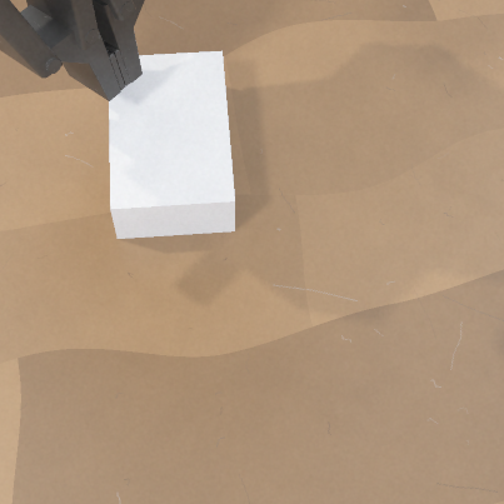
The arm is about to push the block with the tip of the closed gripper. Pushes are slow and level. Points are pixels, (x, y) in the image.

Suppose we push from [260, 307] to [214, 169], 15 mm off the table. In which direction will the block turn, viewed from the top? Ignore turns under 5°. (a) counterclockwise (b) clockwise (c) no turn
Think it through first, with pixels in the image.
In the image, it goes mostly up.
The center of mass is at [170, 143]. Projected to the push's height, it's at [170, 134].
The push's line passes right of the center of mass.
Pushing up, right of the center of mass, turns it counterclockwise.
Answer: a
